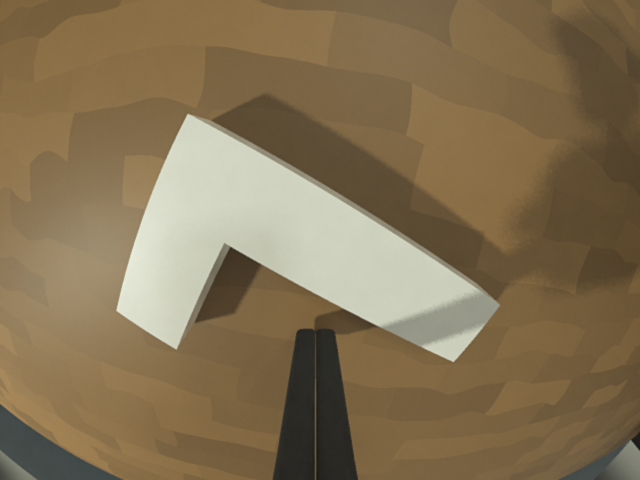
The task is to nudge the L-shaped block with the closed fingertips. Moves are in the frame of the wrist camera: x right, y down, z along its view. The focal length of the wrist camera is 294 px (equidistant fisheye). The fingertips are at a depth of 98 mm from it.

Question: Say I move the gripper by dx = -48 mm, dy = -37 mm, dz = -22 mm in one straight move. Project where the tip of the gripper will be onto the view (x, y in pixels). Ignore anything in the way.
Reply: (149, 226)

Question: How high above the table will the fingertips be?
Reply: 14 mm

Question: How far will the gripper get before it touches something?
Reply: About 34 mm
